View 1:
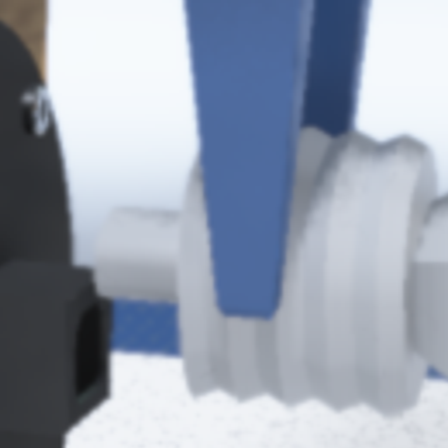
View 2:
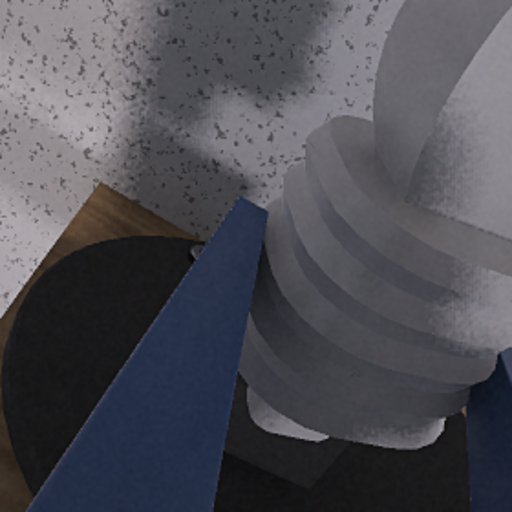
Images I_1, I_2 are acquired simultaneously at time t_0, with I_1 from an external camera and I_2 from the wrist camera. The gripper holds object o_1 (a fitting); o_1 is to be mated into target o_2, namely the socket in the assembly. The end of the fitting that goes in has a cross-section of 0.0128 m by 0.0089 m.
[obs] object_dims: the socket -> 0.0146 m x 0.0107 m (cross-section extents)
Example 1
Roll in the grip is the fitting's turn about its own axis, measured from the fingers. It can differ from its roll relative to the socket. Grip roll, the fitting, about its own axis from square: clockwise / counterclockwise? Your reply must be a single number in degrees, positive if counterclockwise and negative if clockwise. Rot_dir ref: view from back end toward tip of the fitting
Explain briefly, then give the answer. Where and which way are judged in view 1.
Across its tip, its midline runs from (104, 221) to (108, 279)
Square in the fingers, that would run from (107, 218) to (105, 282)
So it's rolled about 18° counterclockwise
Answer: 18

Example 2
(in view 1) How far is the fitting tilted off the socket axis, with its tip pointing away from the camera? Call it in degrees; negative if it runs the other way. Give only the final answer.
-1

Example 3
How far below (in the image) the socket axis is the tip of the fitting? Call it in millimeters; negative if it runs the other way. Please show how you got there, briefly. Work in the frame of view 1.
Tip at (106, 250), socket at (91, 350)
Gap along the axis ≈ 1.4 mm
Pushed straight in, it lands at (95, 249)
Its miss has a component of 101.0 px up in the image
Scale that way ≈ 7.82 px/mm
Offset = 101.0 / 7.82 = 12.9 mm
Answer: -12.9

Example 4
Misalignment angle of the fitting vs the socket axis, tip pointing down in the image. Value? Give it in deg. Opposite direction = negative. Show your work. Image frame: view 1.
Tip at (106, 250)
30 mm back along its center line: (340, 269)
If it were straight, that would be at (340, 269)
The difference has a component of 0.5 px up in the image
At about 8.07 px/mm, that's 0.5 / 8.07 = 0.1 mm
Its back end leans asin(0.1 / 30) = 0° that way
Answer: 0

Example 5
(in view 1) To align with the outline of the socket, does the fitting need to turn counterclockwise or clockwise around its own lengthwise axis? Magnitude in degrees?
18° clockwise
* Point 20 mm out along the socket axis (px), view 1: (245, 365)
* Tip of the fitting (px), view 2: (286, 414)
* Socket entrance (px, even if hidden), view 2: (297, 370)
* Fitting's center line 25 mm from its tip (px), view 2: (379, 287)
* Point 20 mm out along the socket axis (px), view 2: (365, 278)
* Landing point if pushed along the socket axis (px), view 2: (281, 420)
